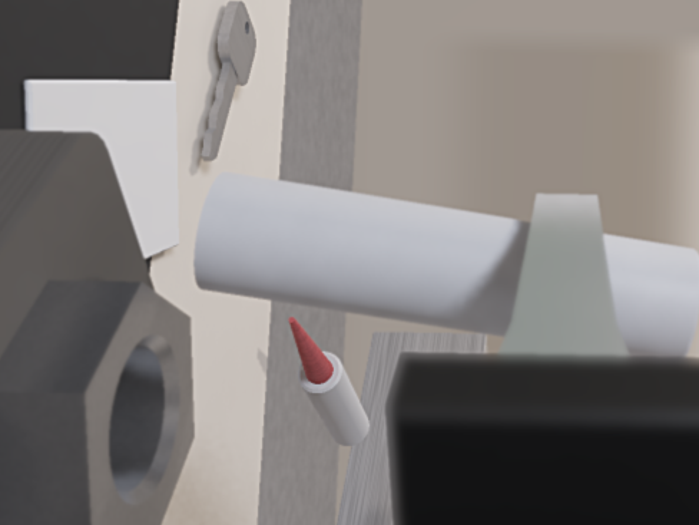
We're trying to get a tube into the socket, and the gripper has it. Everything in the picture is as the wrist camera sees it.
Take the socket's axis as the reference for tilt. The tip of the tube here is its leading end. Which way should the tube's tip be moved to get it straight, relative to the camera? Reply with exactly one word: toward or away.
away
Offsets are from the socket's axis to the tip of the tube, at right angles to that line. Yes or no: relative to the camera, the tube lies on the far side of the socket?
Yes
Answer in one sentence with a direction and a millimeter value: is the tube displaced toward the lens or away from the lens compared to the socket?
It is displaced 15.4 mm away from the lens.
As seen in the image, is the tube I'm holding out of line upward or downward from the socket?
upward
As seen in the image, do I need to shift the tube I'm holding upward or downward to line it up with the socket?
downward
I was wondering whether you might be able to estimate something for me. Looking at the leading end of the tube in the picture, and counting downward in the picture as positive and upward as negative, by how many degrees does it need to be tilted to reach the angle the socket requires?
+8°
